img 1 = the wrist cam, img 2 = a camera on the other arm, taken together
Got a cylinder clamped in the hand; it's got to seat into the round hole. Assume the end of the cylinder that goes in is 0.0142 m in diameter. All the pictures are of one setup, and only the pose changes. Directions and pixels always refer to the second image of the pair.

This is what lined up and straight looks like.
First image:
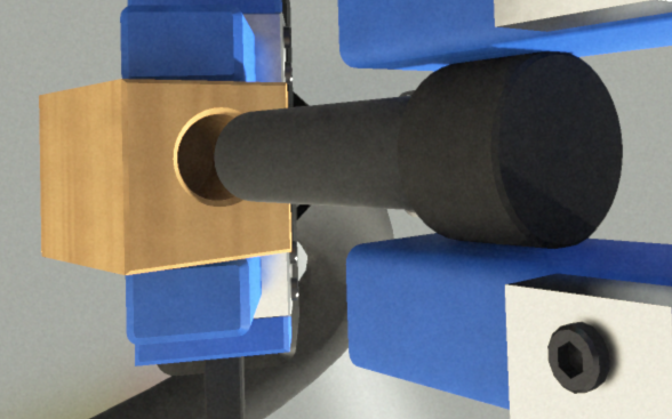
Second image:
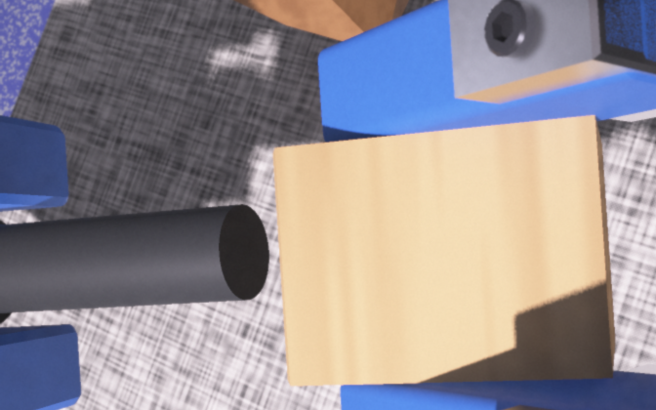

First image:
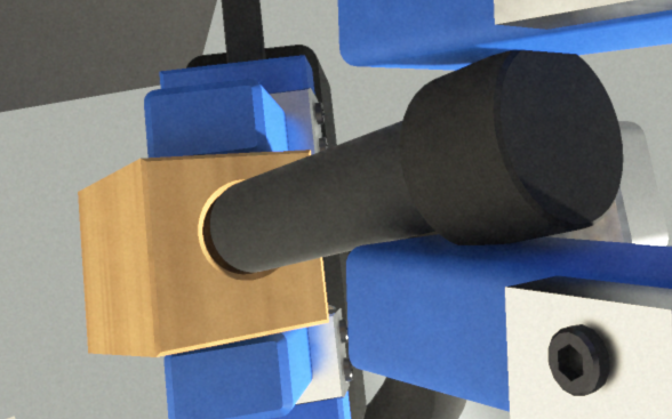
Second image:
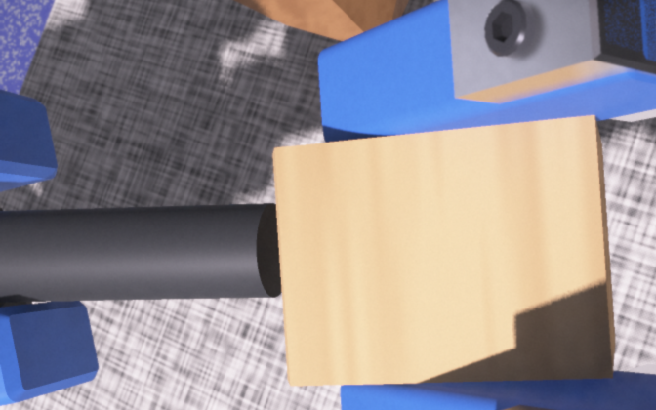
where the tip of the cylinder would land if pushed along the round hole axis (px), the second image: [326, 246]
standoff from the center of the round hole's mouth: 8.4 mm

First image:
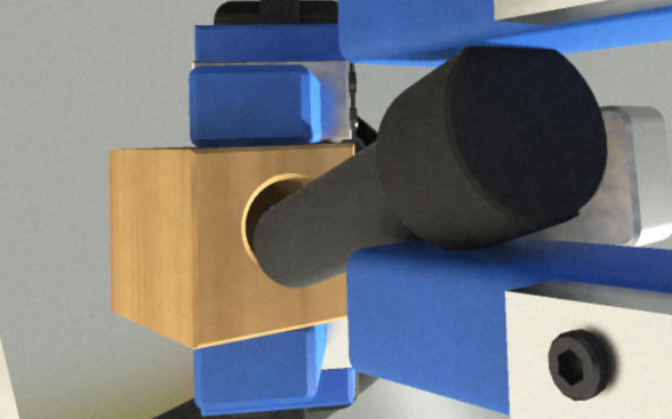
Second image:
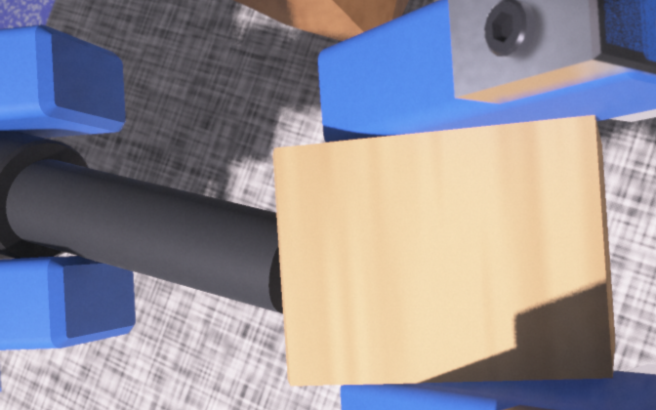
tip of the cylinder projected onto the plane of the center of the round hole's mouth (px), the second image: [322, 265]
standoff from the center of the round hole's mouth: 4.0 mm

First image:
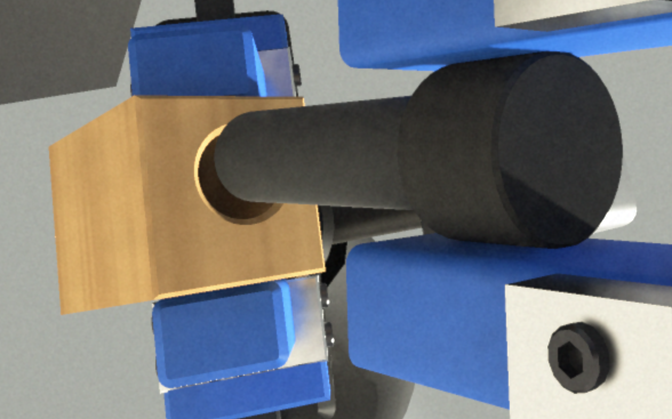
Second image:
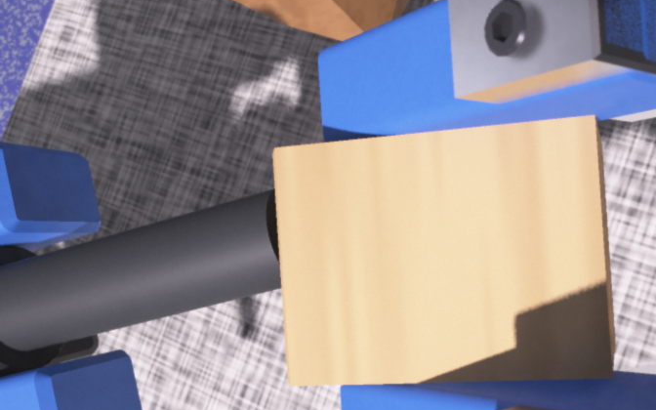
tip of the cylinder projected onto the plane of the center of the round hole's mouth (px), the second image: [317, 233]
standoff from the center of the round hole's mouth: 3.8 mm

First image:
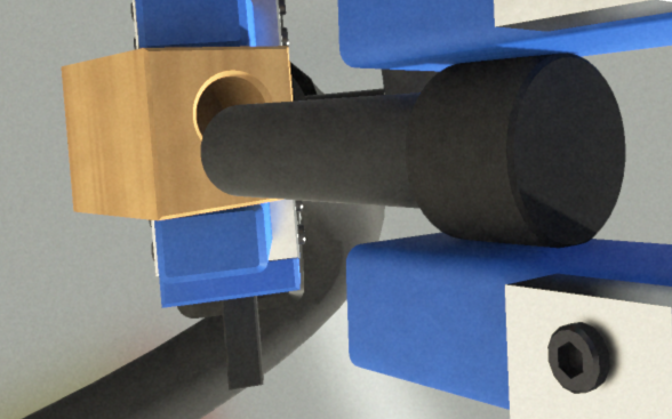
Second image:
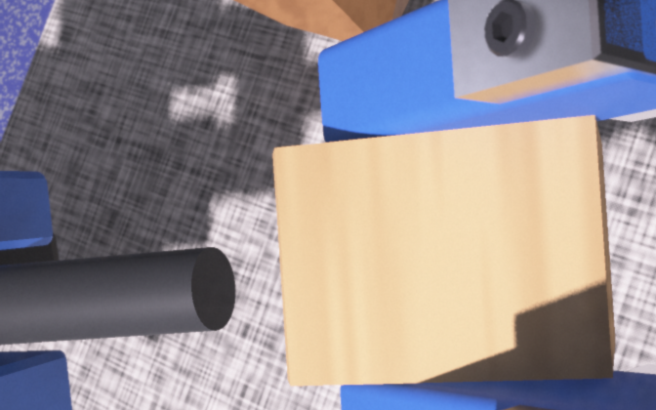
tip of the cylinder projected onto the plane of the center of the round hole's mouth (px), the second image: [354, 280]
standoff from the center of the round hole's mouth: 25.1 mm
